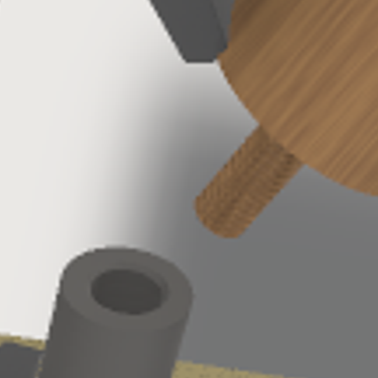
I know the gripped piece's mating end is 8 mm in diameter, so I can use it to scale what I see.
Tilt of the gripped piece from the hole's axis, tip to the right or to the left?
left

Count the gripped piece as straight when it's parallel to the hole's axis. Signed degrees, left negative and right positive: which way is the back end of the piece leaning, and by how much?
+22°

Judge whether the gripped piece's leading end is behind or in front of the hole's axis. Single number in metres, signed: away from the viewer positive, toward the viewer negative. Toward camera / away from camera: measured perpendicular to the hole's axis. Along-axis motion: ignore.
0.0023

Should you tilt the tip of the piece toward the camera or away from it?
toward

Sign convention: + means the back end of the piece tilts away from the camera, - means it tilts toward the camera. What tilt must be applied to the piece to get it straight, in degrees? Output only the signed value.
+2

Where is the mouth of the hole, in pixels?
(128, 287)

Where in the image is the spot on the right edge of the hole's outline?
(163, 295)

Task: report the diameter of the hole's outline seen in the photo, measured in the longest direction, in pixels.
73

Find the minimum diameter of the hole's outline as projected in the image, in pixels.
45

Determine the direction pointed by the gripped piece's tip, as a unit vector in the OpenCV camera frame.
[-0.63, 0.71, 0.32]

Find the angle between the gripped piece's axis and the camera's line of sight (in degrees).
58

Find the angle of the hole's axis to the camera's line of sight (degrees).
53

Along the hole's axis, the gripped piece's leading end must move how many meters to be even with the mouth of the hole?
0.0124 m

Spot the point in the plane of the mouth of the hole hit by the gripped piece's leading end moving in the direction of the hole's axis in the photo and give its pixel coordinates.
(197, 291)
